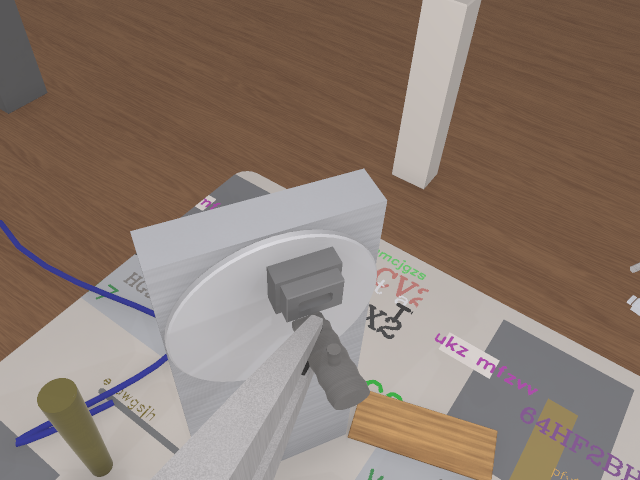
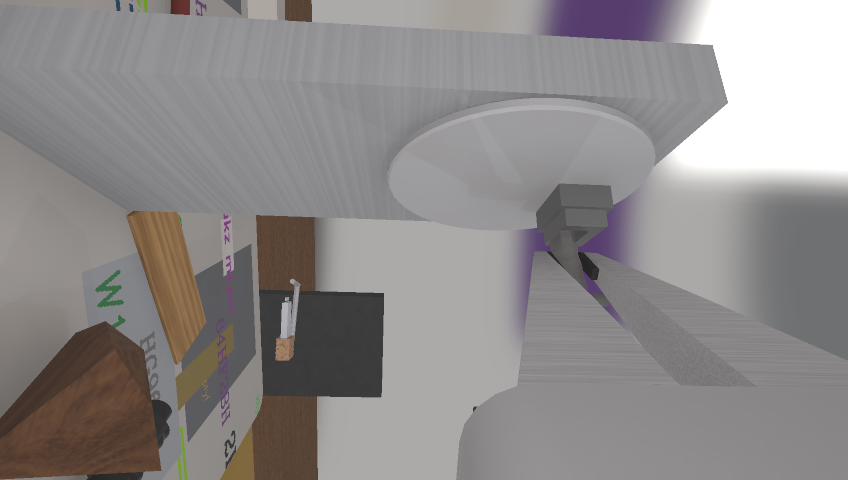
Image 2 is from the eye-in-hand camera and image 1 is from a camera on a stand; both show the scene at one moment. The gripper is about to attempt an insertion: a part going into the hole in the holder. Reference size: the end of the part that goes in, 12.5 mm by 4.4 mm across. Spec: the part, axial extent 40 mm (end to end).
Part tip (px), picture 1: (306, 319)
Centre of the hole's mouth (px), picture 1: (315, 302)
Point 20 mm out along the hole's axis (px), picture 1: (337, 343)
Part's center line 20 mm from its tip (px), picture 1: (328, 357)
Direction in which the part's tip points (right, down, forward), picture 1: [-0.41, -0.59, 0.70]
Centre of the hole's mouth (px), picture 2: (574, 236)
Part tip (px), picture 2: (558, 235)
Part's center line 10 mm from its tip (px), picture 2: (565, 261)
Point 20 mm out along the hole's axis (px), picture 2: (579, 287)
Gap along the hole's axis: 1.3 mm
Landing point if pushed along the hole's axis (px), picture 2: (558, 232)
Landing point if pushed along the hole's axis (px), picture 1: (305, 317)
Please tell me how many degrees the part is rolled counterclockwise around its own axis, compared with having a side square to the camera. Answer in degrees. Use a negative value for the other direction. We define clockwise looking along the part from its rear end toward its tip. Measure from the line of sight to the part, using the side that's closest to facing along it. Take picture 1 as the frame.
-16
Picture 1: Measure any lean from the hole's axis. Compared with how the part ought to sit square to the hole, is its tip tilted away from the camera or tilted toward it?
Away from the camera
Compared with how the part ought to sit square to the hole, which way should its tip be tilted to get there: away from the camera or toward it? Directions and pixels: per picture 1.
Toward it
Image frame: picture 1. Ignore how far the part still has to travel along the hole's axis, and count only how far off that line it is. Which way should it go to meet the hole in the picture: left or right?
Right
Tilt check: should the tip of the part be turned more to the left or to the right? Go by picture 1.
right
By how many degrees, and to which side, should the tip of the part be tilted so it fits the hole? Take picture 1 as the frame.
2° to the right
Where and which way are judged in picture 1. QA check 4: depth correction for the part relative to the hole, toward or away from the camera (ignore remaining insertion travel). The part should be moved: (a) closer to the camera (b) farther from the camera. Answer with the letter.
a
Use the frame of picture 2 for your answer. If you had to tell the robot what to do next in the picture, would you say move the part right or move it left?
I'd say move it right.
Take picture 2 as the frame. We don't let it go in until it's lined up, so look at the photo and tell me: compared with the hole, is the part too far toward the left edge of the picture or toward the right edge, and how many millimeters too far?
Toward the left edge, 5.5 mm
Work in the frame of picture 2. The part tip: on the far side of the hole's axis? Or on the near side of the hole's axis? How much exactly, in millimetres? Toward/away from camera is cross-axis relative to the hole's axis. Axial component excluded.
6.9 mm to the near side
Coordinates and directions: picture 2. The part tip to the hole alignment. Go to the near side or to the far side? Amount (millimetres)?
6.9 mm to the far side
